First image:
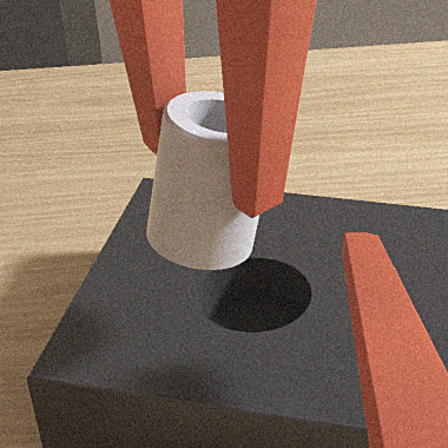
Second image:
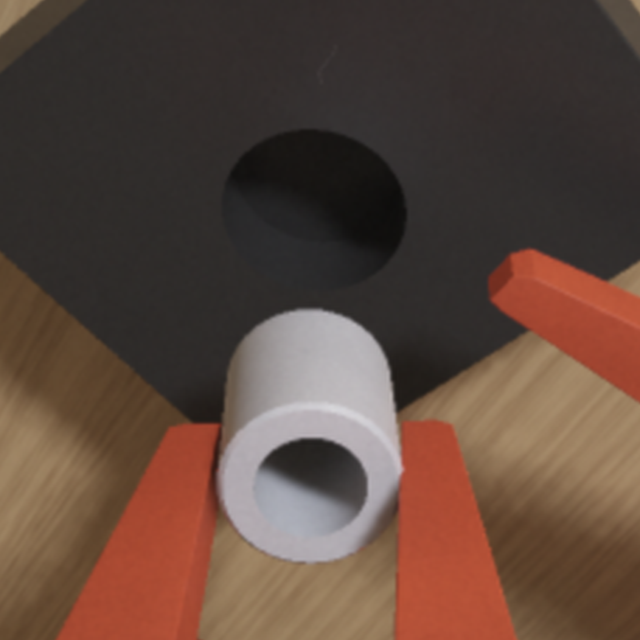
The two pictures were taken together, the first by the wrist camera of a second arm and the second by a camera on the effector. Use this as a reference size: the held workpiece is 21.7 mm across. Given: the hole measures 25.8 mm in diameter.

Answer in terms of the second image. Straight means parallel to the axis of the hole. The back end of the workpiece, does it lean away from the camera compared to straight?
No
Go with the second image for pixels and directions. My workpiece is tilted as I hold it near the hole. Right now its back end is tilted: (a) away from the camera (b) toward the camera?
b
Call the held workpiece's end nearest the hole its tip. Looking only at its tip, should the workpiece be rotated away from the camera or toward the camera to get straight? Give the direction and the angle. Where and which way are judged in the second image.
Toward the camera, 11.7°
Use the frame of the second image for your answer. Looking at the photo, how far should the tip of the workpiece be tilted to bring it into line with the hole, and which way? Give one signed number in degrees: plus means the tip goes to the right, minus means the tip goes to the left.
3.2°
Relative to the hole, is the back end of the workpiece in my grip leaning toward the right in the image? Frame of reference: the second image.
Yes
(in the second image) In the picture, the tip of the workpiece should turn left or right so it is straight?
right
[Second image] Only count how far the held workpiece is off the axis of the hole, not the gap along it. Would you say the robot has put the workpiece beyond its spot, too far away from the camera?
Yes
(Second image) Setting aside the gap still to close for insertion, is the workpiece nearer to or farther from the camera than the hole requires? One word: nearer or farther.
farther
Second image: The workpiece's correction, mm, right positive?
-2.2 mm
